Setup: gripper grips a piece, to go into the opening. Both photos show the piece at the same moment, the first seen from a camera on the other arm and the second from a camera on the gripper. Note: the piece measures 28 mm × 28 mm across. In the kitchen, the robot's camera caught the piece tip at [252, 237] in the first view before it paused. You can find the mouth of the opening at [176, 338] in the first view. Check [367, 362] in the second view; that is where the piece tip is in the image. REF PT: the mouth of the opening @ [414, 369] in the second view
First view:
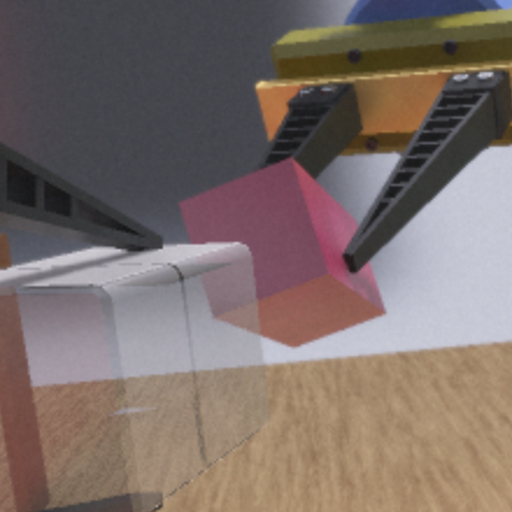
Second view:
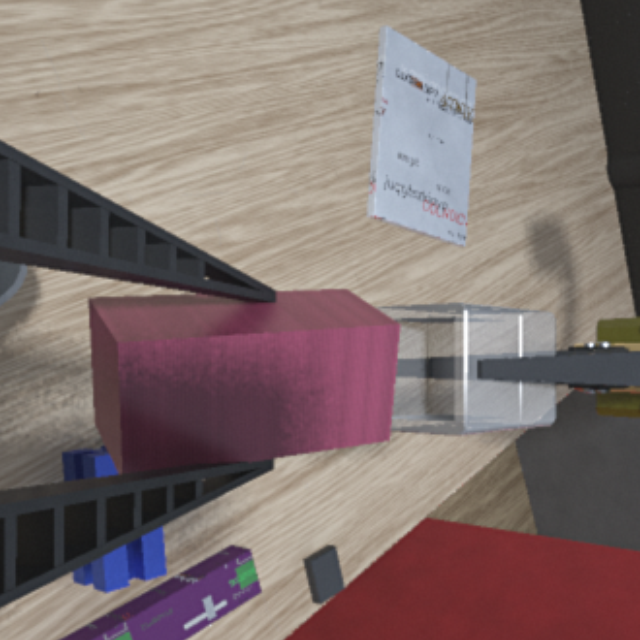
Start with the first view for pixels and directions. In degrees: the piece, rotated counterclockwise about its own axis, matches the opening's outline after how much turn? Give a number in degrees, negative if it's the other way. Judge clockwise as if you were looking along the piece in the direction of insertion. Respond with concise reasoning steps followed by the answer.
Across its leading end, its midline runs from [195, 259] to [309, 214]
Matched to the opening, that would run from [193, 239] to [312, 235]
So it's rolled about 19° clockwise
So: 19
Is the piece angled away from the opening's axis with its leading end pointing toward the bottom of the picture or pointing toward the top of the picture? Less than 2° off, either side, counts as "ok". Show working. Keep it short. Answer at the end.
Leading end at [252, 237]
50 mm back along its center line: [317, 280]
If it were straight, that would be at [331, 214]
The difference has a component of 56.9 px toward the bottom of the picture
At about 3.73 px/mm, that's 56.9 / 3.73 = 15.3 mm
Its rear end leans asin(15.3 / 50) = 18° that way, so its leading end points toward the top of the picture
So: Up
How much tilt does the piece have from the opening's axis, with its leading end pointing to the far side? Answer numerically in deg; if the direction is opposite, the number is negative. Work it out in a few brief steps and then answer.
Leading end at [252, 237]
50 mm back along its center line: [317, 280]
If it were straight, that would be at [331, 214]
The difference has a component of 30.9 px to the far side
At about 3.41 px/mm, that's 30.9 / 3.41 = 9.1 mm
Its rear end leans asin(9.1 / 50) = 10° that way, so its leading end points to the near side
So: -10
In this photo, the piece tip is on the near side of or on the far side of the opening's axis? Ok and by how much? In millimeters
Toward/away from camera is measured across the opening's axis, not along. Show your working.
The first view: leading end at [252, 237], opening at [176, 338]
The second view: leading end at [367, 362], opening at [414, 369]
Let g be the gap along the axis, d the offset away from the first view's camera, and s the offset downward in the first view
s ≈ -14.1 mm
In the first view it looks 24.2 mm out along the axis: 0.53 g - 0.84 d - 0.06 s = 24.2
In the second view it looks 11.1 mm out along the axis: 0.66 g + 0.22 d + 0.72 s = 11.1
Solving: g = 34.3 mm, d = -6.2 mm
So: Near side, 6.2 mm
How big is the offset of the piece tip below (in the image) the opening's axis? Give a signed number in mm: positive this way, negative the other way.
-14.1
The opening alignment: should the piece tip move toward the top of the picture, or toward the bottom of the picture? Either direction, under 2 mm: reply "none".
Down
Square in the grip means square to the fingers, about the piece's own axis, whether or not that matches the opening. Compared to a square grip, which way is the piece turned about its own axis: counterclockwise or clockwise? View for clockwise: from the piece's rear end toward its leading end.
Clockwise
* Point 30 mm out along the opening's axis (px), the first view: [244, 308]
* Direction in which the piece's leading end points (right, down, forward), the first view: [-0.19, -0.10, -0.98]
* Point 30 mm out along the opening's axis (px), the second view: [336, 369]
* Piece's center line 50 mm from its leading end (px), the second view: [140, 383]
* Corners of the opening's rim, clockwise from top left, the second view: [377, 319], [455, 316], [454, 422], [377, 417]
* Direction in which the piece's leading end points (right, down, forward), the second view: [0.82, -0.10, 0.57]
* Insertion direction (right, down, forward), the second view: [0.57, -0.02, 0.82]
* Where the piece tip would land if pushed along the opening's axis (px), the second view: [457, 362]
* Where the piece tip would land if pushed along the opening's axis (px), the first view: [174, 259]
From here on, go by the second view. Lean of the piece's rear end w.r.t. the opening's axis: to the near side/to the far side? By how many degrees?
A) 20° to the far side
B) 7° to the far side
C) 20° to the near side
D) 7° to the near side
A
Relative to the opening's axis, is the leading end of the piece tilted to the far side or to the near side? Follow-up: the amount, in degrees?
Near side, 20°
